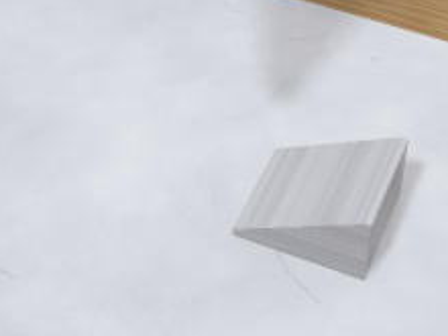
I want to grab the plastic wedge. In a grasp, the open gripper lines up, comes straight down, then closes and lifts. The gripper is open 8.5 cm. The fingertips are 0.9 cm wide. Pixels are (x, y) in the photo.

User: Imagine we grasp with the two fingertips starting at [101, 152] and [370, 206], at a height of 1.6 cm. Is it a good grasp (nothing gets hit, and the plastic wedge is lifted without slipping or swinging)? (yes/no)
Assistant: no
